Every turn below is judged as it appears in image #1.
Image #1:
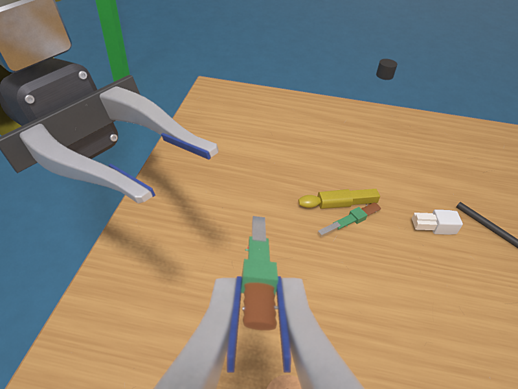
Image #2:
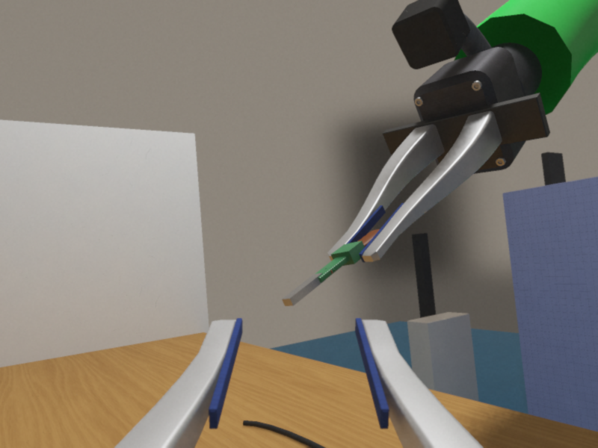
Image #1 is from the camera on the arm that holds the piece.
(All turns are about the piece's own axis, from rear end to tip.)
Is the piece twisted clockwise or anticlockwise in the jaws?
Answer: clockwise
